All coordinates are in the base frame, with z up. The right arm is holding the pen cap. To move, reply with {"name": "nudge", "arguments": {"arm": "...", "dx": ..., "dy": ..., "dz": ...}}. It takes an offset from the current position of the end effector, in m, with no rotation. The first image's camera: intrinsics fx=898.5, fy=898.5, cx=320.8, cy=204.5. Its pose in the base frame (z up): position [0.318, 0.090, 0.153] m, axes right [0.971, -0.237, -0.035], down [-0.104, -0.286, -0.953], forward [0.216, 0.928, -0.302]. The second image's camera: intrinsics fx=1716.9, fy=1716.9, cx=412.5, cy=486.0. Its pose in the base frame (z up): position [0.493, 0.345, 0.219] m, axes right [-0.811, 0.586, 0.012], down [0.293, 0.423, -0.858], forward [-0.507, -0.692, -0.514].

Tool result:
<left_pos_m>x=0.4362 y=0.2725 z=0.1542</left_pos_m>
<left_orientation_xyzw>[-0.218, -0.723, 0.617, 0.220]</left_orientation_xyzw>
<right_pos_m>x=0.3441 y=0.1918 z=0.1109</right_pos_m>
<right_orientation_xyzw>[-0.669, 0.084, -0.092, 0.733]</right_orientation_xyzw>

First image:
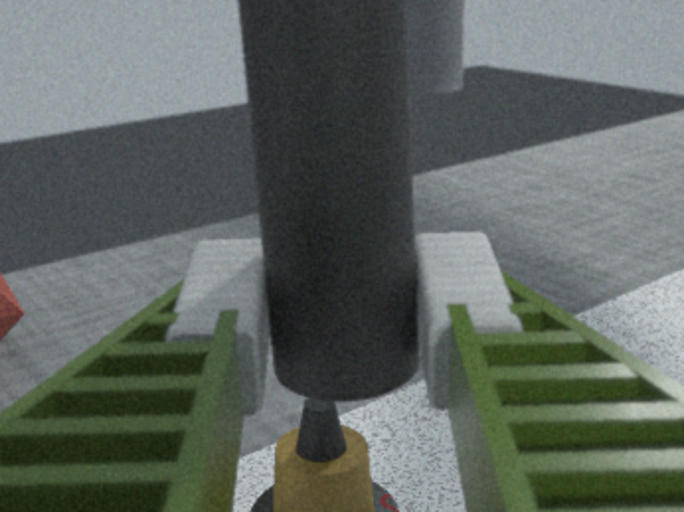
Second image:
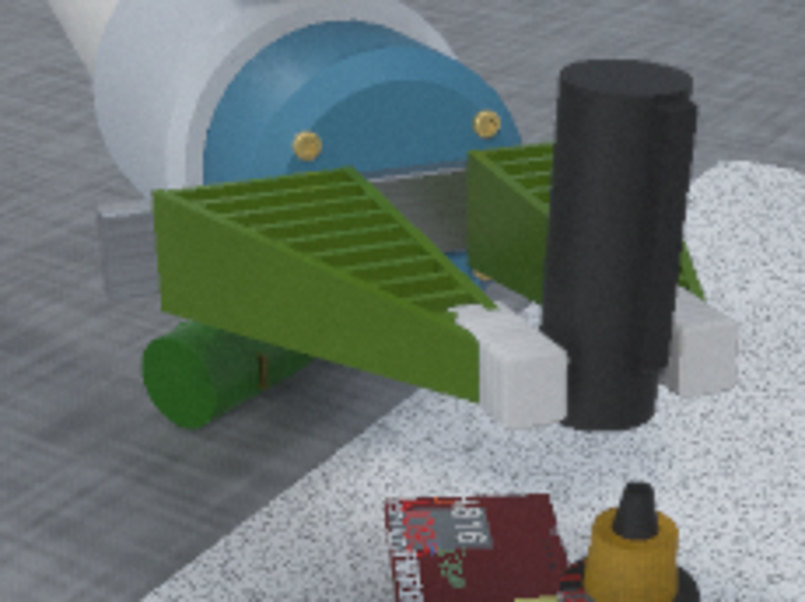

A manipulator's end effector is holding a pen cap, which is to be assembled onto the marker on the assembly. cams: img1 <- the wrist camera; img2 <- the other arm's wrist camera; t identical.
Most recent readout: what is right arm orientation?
[-0.669, 0.084, -0.092, 0.733]

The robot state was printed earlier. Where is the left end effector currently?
x=0.4362 y=0.2725 z=0.1542

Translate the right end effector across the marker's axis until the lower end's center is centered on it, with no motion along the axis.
{"name": "nudge", "arguments": {"arm": "right", "dx": -0.0015, "dy": 0.0089, "dz": 0.0000}}

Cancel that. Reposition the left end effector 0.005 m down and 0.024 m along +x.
{"name": "nudge", "arguments": {"arm": "left", "dx": 0.0240, "dy": 0.0000, "dz": -0.0050}}
